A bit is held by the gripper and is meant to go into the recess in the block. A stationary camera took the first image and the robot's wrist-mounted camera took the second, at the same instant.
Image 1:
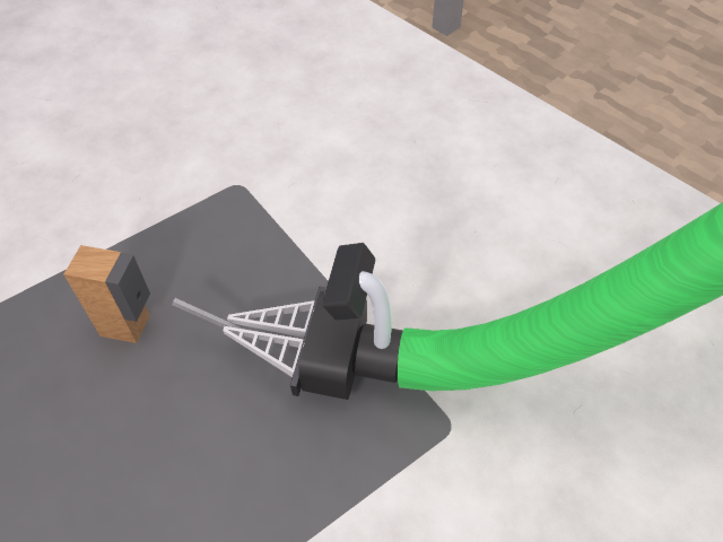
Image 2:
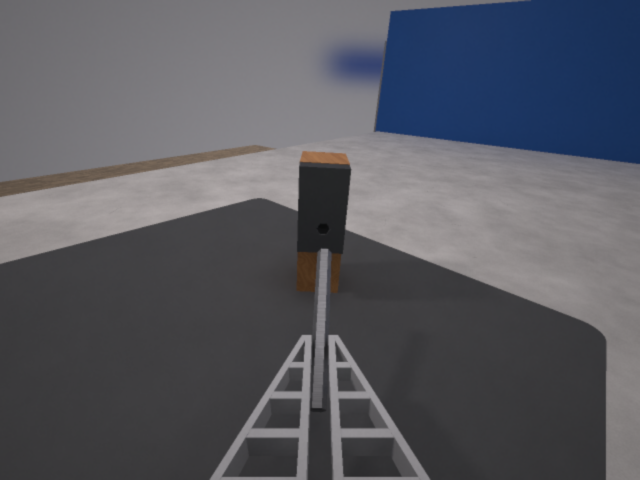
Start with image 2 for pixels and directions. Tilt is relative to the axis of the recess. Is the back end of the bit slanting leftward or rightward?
It slants leftward.
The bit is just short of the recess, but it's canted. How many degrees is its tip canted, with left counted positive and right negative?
-3°
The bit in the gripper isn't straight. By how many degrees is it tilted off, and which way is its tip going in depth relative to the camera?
25°, tip toward the camera
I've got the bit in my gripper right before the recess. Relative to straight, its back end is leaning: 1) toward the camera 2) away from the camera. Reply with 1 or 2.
2
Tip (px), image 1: (173, 300)
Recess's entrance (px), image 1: (139, 295)
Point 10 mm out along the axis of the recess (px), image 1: (149, 297)
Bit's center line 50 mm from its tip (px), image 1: (225, 324)
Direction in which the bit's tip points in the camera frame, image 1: [-0.88, -0.43, -0.22]
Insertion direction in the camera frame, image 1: [-0.98, -0.17, 0.13]
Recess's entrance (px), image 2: (323, 229)
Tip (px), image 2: (324, 251)
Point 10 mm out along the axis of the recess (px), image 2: (323, 235)
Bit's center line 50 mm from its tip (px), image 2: (320, 339)
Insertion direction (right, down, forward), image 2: [0.00, -0.44, 0.90]
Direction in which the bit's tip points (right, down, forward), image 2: [0.05, -0.79, 0.62]
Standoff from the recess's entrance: 32 mm
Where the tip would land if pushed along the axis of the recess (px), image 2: (323, 228)
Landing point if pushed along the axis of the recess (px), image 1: (139, 294)
